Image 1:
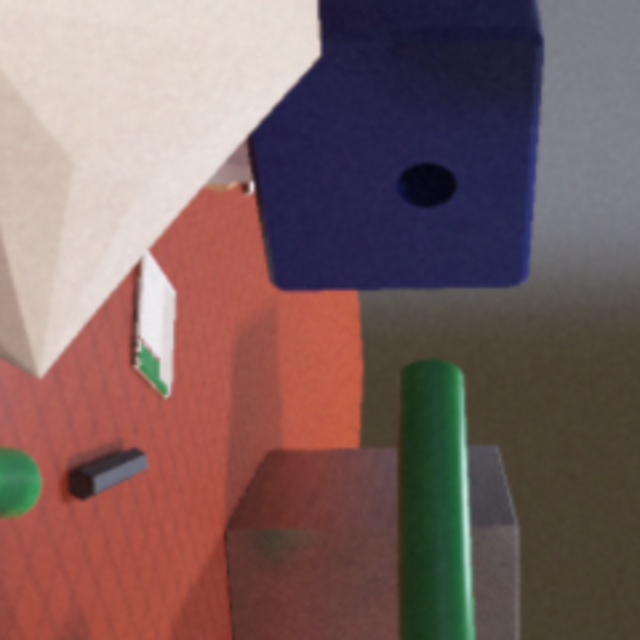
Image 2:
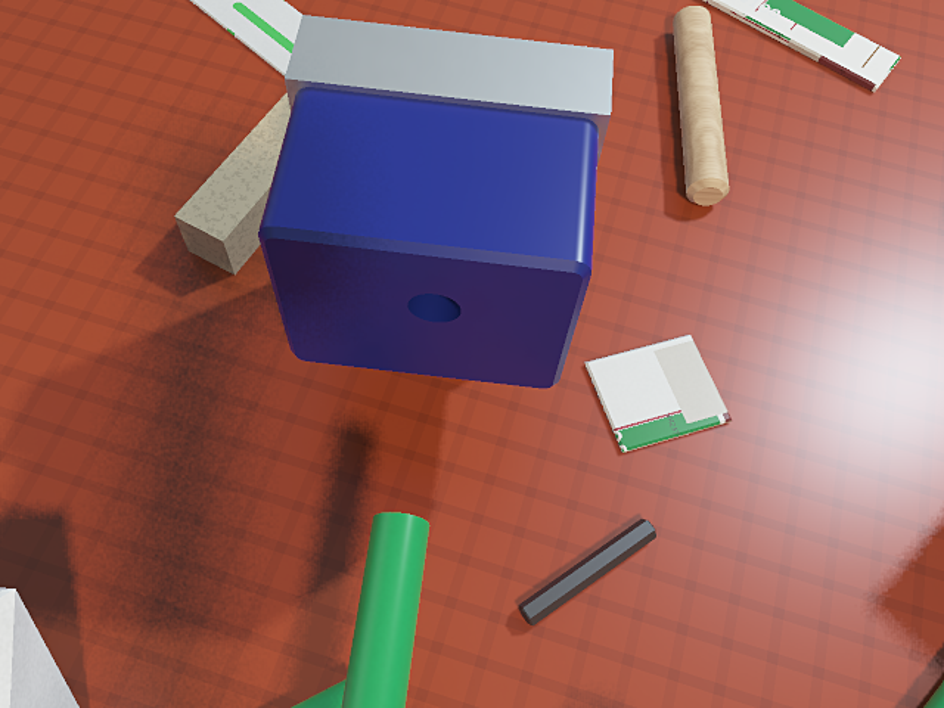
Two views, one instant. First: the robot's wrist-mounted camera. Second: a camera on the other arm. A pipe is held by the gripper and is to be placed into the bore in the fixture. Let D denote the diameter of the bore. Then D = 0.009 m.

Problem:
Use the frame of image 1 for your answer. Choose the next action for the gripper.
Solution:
It's lined up and straight, so guide it straight in.
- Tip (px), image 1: (429,379)
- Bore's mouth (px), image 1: (426,185)
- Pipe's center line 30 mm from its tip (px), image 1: (435,590)
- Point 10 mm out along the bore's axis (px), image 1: (427,232)
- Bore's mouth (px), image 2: (434,308)
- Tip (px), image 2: (401,521)
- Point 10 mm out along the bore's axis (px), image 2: (426,361)
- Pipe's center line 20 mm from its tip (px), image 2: (379,664)
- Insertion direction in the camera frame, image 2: [0.11, -0.88, 0.47]
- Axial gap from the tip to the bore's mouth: 36.7 mm
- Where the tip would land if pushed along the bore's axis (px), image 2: (433,308)
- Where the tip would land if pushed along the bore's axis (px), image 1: (426,184)
